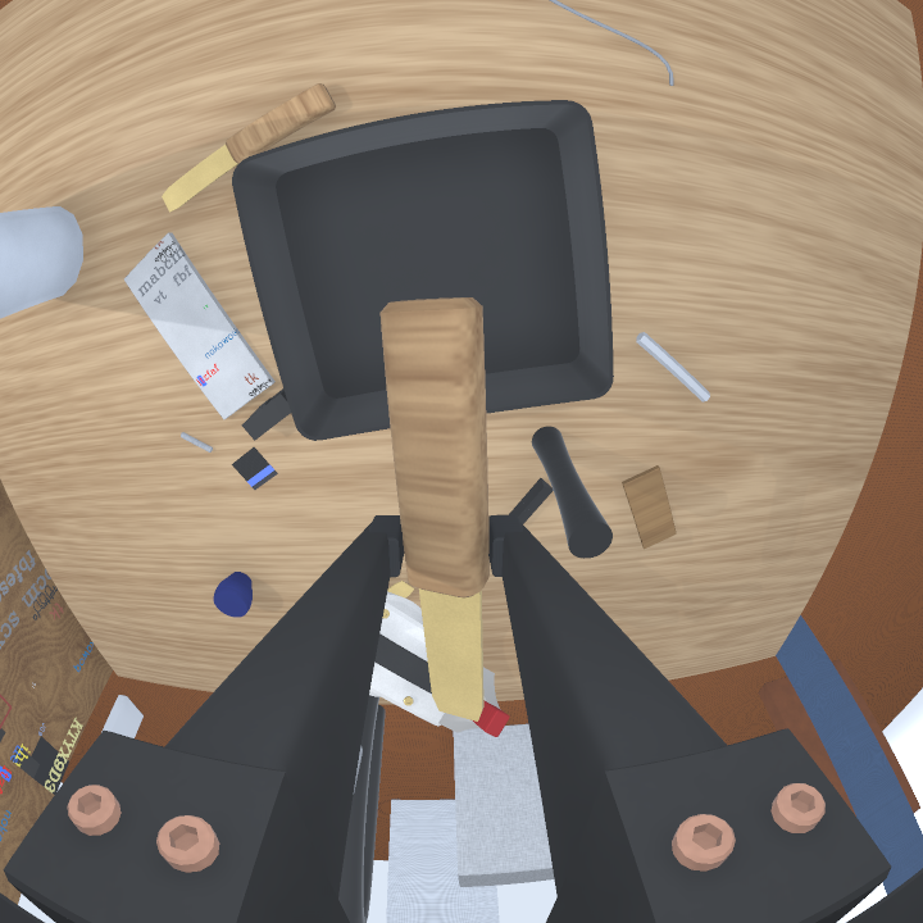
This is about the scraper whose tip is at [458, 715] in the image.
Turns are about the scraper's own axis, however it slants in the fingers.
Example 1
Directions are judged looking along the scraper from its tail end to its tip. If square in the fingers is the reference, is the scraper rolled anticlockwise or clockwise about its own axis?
clockwise
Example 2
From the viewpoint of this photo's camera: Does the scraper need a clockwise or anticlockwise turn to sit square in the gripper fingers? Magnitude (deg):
anticlockwise, 23 deg
